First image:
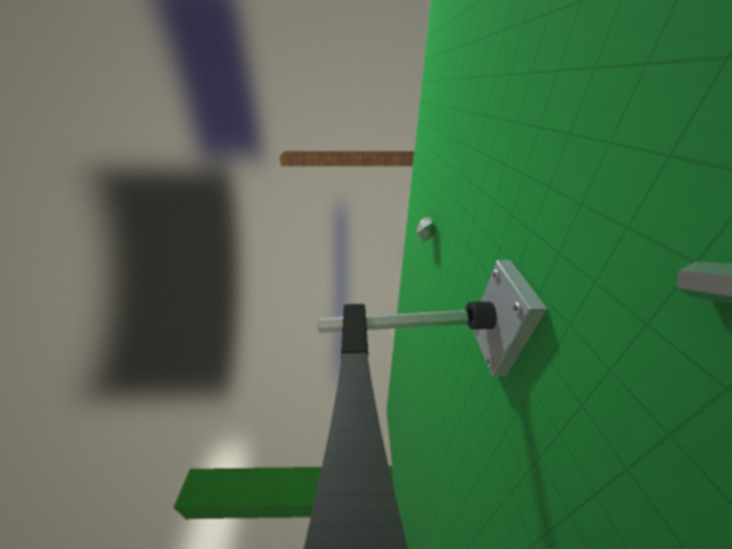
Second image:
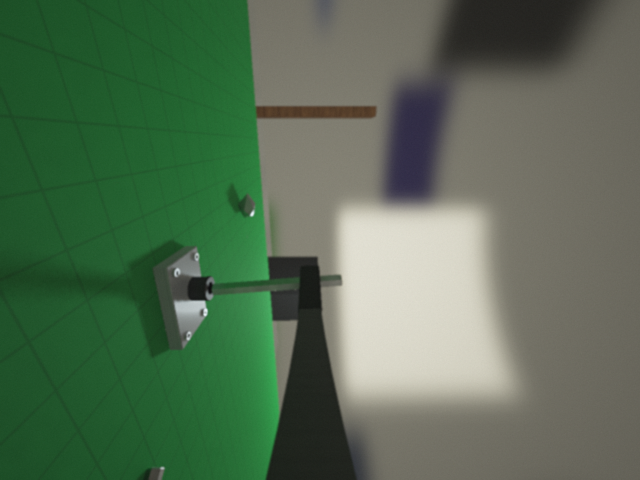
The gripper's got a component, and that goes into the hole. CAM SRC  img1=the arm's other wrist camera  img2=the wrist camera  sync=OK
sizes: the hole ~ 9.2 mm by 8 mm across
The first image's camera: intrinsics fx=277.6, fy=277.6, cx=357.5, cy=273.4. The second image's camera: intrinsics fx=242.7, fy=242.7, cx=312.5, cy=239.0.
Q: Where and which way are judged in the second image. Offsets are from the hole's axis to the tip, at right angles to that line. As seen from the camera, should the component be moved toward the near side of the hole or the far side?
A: far
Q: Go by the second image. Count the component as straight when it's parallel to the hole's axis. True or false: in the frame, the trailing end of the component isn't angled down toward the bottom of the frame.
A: True
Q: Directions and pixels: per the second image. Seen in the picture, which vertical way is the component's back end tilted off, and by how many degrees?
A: Up, 4°
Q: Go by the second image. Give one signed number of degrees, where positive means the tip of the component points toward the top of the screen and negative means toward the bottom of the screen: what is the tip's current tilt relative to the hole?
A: -4
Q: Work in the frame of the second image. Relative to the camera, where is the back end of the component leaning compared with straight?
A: Toward the camera
